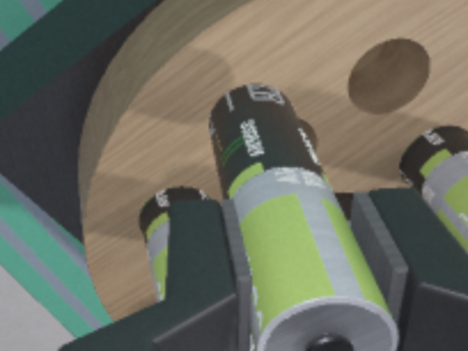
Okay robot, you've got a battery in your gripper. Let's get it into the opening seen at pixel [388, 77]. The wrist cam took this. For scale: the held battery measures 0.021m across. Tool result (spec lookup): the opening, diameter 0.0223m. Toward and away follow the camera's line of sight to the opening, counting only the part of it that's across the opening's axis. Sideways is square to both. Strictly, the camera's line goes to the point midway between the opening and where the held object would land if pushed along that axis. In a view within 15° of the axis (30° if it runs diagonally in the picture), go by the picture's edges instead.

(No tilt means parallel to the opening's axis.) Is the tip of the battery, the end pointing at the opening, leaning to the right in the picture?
Yes
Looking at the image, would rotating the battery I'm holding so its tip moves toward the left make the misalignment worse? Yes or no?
No
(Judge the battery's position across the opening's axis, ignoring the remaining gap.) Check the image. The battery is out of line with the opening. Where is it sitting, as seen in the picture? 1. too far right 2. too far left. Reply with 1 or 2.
2
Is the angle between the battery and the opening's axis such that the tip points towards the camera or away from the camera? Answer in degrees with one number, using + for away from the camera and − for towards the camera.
+6.1
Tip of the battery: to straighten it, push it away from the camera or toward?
Toward
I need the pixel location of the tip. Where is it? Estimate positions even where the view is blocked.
(251, 122)
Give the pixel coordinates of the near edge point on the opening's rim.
(369, 49)
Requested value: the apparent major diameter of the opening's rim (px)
90
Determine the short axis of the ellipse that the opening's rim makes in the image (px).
67
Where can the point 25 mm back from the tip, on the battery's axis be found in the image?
(270, 179)
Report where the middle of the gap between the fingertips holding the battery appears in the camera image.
(290, 241)
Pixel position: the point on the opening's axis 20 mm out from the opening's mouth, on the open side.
(428, 116)
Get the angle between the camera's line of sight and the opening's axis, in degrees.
39.3
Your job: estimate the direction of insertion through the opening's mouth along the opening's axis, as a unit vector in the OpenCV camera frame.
[-0.13, -0.53, 0.84]
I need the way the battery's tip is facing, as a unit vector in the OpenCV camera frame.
[0.00, -0.51, 0.86]
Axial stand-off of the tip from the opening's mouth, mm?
10.9 mm
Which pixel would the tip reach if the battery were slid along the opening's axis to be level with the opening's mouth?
(239, 100)
